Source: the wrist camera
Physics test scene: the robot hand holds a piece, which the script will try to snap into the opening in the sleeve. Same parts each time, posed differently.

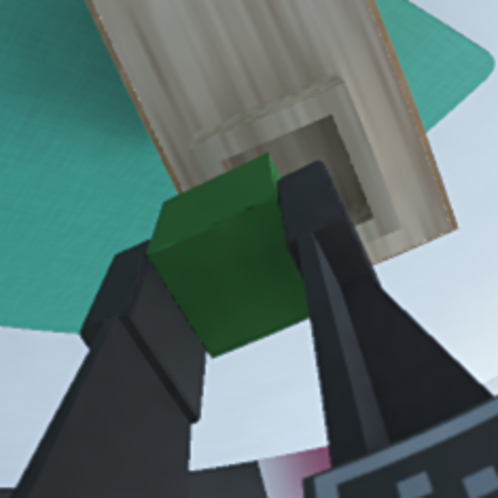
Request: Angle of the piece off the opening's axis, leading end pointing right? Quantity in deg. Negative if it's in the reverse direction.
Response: -1
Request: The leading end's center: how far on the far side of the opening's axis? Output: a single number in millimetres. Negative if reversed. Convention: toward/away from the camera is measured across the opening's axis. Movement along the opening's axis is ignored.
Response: +4.9
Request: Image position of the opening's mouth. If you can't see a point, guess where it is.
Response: (299, 190)
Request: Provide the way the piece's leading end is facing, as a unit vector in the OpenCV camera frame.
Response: [0.01, -0.22, 0.98]

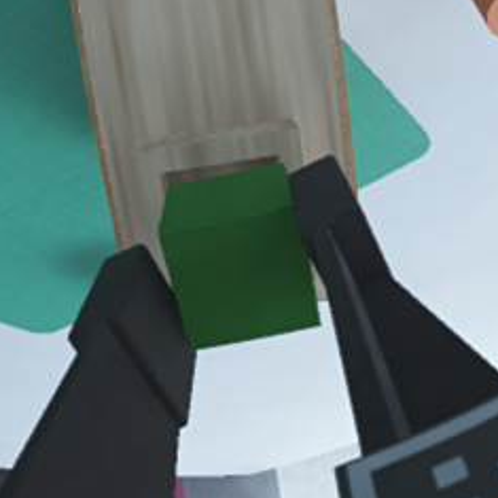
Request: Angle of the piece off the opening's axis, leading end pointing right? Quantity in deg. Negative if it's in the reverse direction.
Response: +1
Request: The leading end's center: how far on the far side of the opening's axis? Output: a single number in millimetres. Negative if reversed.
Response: -0.6
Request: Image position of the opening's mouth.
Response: (228, 220)
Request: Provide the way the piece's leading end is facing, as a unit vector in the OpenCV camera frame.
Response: [-0.03, -0.20, 0.98]

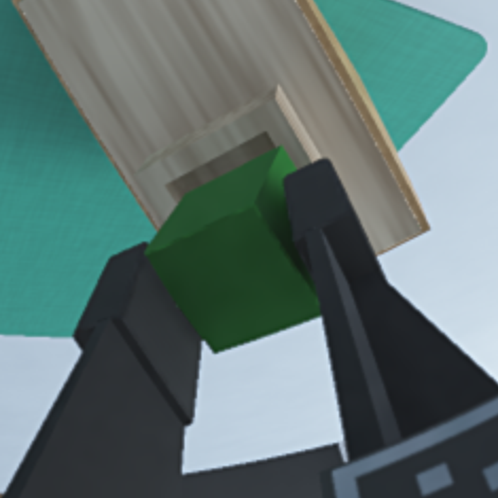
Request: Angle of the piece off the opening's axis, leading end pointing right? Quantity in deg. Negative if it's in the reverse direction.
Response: +6
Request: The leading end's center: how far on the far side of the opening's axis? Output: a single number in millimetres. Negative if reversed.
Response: -2.3
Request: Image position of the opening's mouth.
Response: (244, 207)
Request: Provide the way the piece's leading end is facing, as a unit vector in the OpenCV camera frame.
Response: [0.25, -0.32, 0.91]

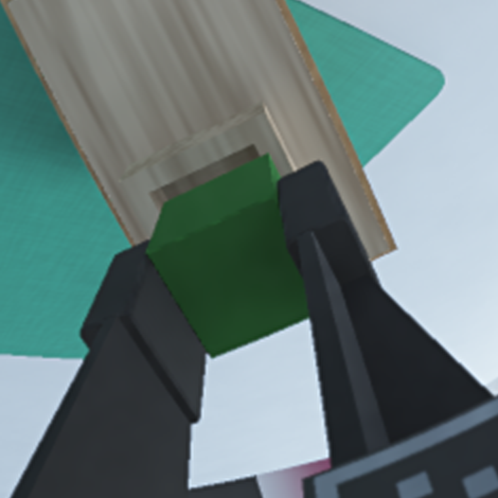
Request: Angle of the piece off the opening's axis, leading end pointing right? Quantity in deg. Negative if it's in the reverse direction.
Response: 0
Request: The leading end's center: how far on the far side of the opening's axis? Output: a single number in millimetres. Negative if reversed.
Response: -1.8
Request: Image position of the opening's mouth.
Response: (226, 218)
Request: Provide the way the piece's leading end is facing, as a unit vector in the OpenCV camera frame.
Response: [0.02, -0.21, 0.98]

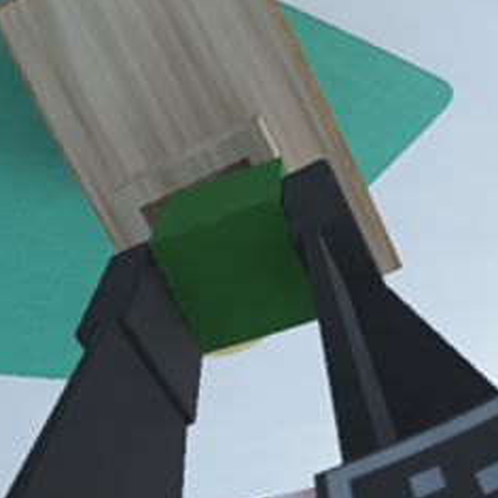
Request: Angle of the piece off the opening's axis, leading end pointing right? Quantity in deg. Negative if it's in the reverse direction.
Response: +3
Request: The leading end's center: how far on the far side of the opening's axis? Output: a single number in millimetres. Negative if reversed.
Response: -3.4
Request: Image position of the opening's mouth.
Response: (220, 235)
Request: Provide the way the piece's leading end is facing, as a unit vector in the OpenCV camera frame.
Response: [0.08, -0.19, 0.98]

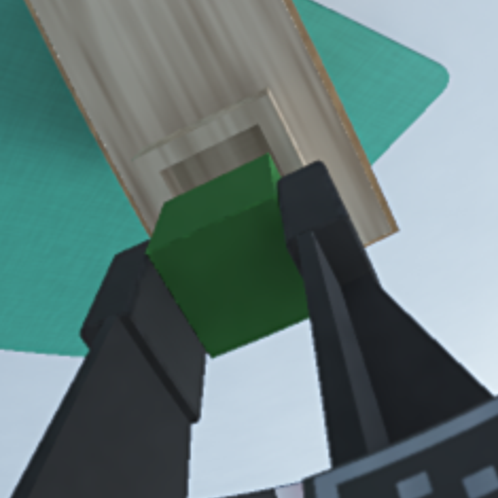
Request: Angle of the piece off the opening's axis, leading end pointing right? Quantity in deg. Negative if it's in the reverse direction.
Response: -2
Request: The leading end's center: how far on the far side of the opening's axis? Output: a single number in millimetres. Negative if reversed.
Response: +1.2
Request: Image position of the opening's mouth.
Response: (233, 196)
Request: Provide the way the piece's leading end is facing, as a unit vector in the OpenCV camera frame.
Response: [0.02, -0.21, 0.98]

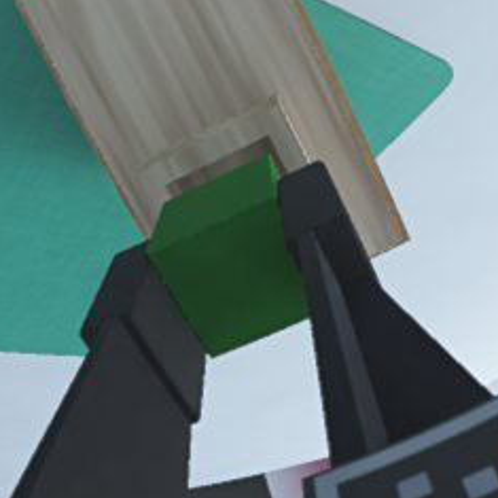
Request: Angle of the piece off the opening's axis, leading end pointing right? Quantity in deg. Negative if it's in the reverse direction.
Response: 0
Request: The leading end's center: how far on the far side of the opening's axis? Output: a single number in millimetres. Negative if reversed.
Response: 0.0
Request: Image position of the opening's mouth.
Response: (241, 210)
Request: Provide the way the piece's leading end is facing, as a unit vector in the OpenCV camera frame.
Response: [0.02, -0.21, 0.98]

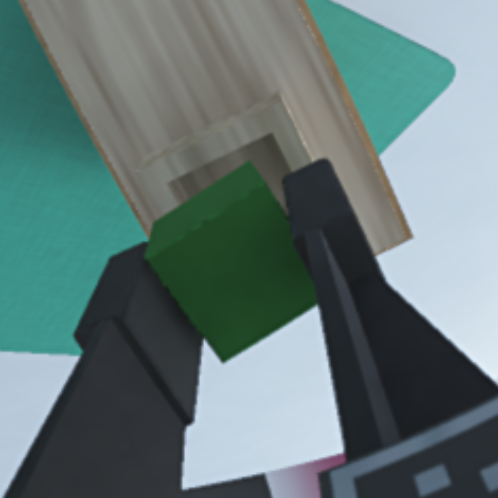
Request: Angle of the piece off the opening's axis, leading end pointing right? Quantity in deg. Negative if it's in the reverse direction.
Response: -5
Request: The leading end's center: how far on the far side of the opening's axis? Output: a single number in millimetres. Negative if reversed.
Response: +3.7
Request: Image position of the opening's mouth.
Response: (245, 208)
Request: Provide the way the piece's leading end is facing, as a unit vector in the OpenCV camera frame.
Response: [-0.07, -0.07, 0.99]
